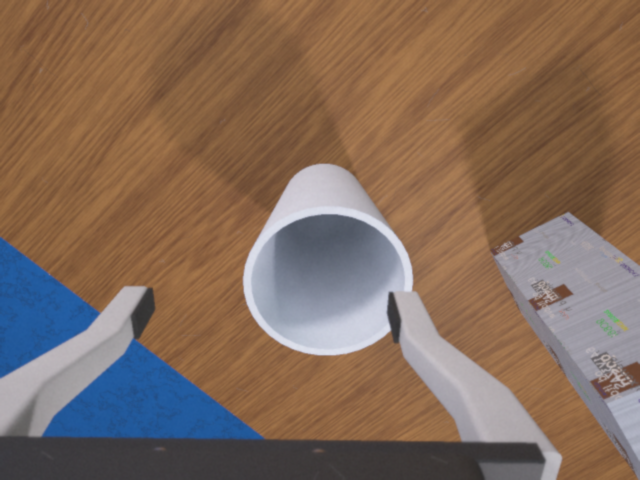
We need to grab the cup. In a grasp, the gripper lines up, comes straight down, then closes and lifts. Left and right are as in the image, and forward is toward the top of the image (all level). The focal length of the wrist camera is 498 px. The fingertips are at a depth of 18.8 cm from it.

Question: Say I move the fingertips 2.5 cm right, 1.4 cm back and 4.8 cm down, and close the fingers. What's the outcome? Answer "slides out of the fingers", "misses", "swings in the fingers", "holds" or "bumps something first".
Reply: holds

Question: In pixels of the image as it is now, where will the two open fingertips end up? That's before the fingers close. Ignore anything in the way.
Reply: (240, 272) and (424, 275)
